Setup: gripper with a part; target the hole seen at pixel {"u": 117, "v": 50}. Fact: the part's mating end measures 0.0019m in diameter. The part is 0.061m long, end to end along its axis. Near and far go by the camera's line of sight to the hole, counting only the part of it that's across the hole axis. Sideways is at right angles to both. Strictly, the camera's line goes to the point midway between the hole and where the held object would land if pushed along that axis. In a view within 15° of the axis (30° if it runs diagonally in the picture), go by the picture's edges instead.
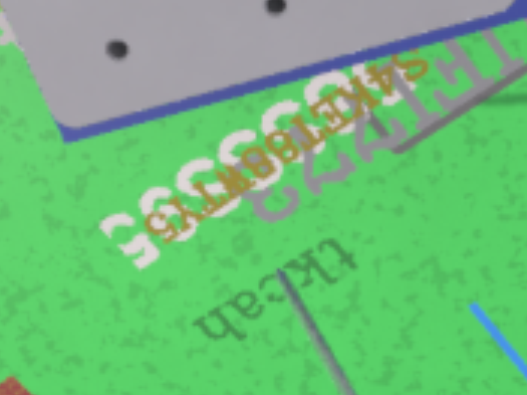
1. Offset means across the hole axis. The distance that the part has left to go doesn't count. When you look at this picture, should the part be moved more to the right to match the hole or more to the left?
left
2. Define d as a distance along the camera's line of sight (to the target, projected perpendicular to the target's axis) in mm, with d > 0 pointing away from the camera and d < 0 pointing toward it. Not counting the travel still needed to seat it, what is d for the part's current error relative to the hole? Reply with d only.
13
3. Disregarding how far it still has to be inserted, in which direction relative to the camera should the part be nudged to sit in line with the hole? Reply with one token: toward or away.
toward
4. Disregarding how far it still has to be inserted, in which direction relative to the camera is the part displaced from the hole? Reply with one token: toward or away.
away
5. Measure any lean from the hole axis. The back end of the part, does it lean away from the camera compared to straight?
No
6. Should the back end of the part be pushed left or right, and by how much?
Left, 20°
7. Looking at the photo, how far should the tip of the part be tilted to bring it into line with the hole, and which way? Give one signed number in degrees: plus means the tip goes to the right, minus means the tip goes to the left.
20°
